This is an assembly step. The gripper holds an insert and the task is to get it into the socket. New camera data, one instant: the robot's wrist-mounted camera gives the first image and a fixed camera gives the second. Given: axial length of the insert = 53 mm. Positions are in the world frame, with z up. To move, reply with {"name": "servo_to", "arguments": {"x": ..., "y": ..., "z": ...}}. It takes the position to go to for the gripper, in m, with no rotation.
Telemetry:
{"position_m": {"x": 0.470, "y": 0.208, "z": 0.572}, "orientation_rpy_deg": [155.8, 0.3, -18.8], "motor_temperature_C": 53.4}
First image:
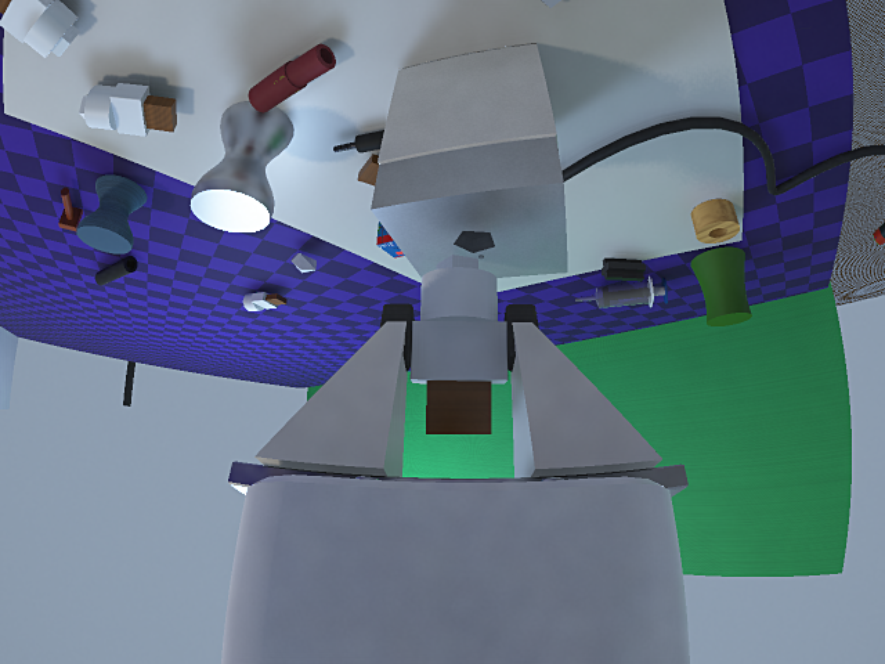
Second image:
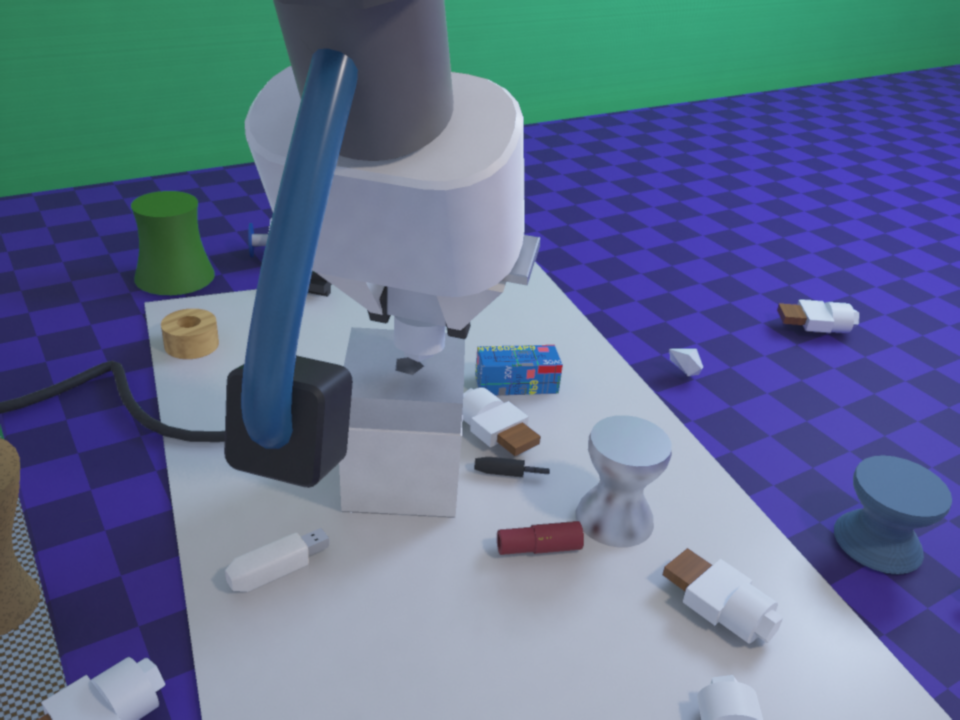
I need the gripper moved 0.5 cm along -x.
{"name": "servo_to", "arguments": {"x": 0.465, "y": 0.208, "z": 0.572}}
